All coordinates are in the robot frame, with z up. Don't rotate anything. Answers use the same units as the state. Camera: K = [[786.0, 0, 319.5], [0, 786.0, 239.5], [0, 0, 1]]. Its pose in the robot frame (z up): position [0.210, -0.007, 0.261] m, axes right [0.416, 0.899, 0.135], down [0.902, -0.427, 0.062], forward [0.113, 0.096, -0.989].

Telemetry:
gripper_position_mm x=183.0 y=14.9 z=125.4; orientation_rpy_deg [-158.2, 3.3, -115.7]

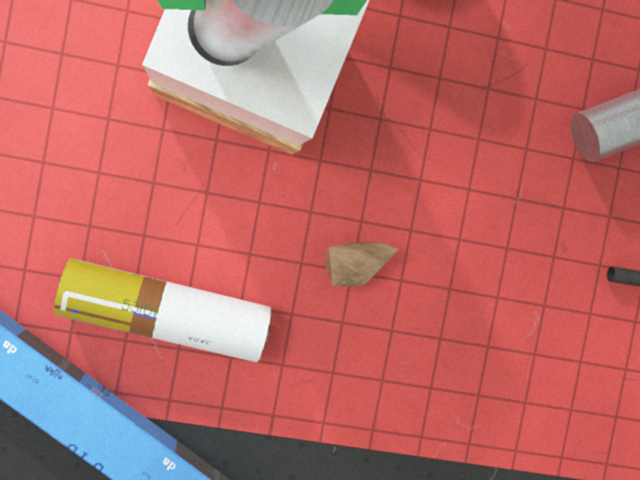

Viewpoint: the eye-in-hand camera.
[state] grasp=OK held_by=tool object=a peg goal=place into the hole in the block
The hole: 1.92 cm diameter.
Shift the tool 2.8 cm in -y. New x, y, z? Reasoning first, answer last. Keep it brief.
Now at x=183.0 y=14.9 z=125.4
Move by x=0.0 y=-28.0 z=0.0
x: 183.0 + 0.0 = 183.0
y: 14.9 - 28.0 = -13.1
z: 125.4 + 0.0 = 125.4
So: x=183.0 y=-13.1 z=125.4
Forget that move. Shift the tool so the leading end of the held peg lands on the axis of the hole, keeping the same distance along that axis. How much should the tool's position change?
x=-0.4 y=-0.7 z=0.0
